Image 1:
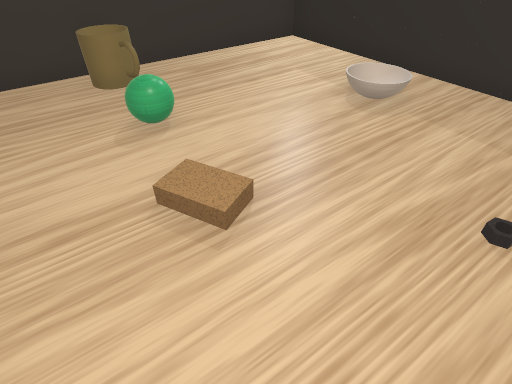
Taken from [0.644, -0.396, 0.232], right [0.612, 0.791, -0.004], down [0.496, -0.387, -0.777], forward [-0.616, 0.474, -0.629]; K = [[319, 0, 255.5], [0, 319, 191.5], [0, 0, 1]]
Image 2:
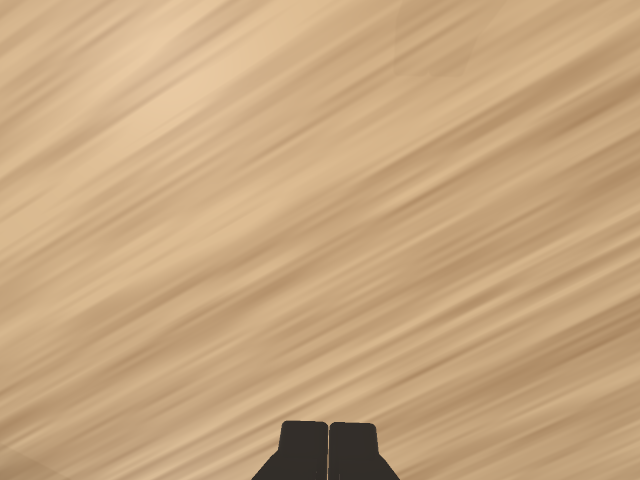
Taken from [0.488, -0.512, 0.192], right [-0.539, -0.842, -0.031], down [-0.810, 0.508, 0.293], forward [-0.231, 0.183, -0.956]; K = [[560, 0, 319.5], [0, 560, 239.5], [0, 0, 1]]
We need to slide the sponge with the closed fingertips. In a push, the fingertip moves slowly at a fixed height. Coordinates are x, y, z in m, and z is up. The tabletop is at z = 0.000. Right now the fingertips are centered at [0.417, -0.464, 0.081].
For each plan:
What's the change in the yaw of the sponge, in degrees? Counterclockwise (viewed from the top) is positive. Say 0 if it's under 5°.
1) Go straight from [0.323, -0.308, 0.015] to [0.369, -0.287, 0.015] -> 0
